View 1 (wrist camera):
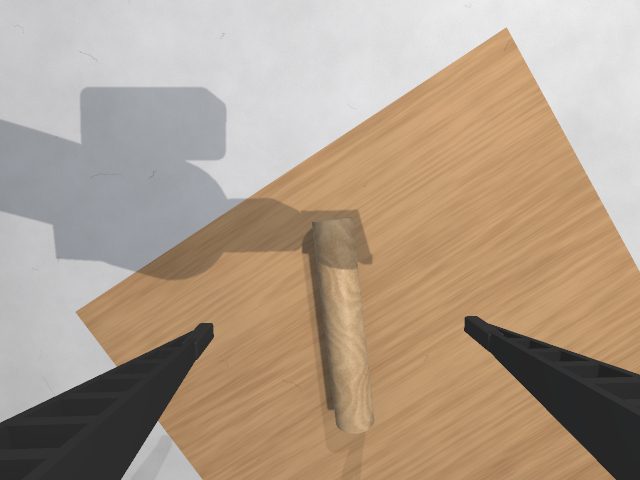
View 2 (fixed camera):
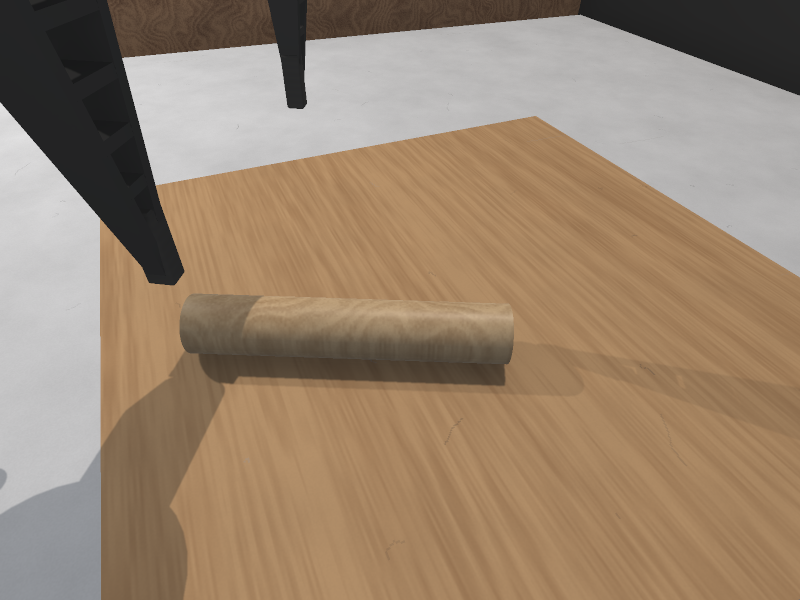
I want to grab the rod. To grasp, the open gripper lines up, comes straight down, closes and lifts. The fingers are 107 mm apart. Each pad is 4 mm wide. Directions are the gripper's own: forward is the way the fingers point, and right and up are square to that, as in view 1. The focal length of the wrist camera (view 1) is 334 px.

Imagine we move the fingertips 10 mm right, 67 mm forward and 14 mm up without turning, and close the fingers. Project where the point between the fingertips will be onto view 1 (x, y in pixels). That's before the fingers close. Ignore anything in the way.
(346, 265)

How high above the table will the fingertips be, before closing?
25 mm

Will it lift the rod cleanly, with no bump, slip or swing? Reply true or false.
false

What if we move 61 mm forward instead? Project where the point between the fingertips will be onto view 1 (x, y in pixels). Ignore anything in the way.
(331, 290)

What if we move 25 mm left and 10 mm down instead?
(281, 350)
